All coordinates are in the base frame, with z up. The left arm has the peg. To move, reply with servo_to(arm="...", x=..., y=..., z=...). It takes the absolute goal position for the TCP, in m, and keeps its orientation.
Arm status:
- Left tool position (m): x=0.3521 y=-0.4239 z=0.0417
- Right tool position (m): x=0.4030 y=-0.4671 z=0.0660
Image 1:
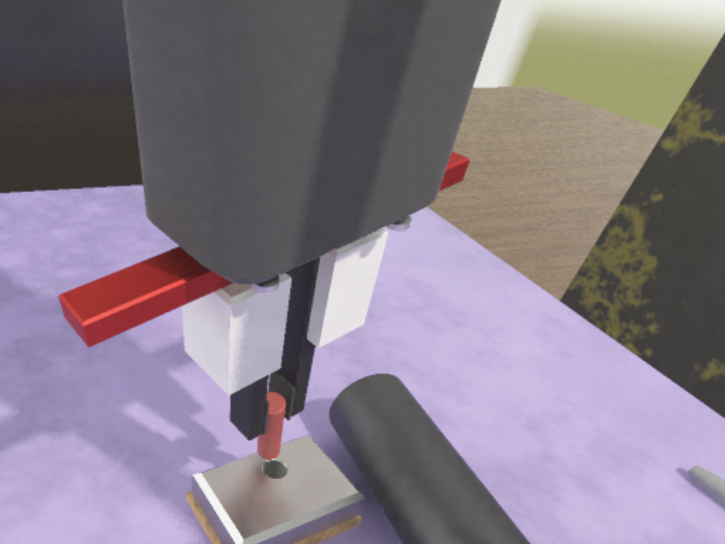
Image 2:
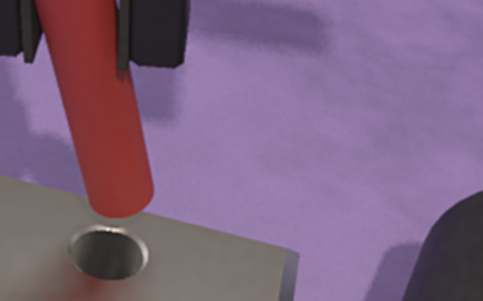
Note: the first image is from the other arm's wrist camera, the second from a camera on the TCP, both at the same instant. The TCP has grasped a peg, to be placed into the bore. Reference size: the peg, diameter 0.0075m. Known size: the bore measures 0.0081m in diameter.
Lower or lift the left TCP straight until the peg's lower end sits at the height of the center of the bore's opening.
servo_to(arm="left", x=0.3521, y=-0.4239, z=0.0375)
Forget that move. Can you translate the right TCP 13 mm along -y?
servo_to(arm="right", x=0.4030, y=-0.4801, z=0.0660)
